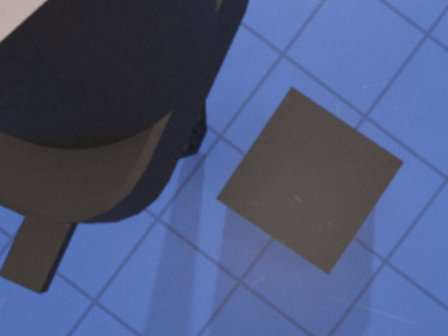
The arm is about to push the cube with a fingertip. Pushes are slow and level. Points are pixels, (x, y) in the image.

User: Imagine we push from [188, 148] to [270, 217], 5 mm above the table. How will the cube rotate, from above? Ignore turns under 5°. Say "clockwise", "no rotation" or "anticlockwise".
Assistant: anticlockwise
